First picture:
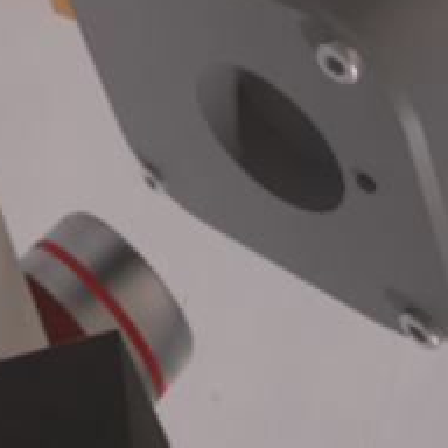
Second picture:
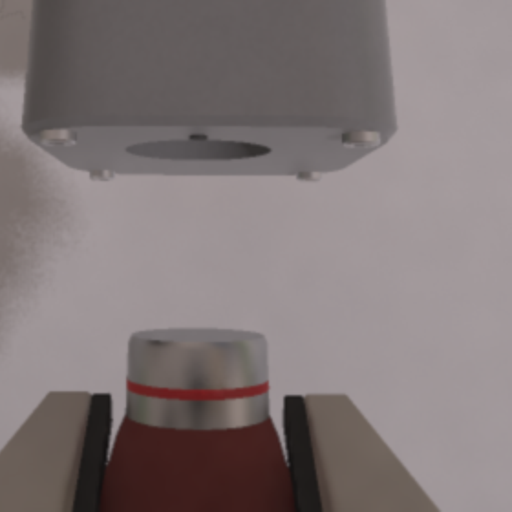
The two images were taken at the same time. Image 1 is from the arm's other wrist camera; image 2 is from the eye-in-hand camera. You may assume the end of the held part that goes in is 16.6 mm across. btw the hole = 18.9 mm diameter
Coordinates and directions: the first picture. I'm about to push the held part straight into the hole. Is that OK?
Yes. It's lined up and straight, so push it straight in.
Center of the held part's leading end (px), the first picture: x=129, y=282
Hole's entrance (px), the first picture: x=265, y=137
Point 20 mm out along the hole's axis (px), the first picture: x=140, y=269
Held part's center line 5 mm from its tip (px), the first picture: x=92, y=320
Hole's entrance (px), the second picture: x=198, y=151
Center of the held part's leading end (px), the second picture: x=197, y=334
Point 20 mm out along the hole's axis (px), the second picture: x=197, y=319
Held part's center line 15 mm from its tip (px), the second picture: x=197, y=481
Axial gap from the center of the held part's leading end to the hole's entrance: 21.6 mm
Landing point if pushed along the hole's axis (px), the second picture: x=198, y=151
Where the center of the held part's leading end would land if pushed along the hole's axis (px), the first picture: x=265, y=137

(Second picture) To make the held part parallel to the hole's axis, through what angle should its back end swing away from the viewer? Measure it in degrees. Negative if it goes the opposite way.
0

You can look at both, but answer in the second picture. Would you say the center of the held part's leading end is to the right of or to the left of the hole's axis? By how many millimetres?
0.0 mm
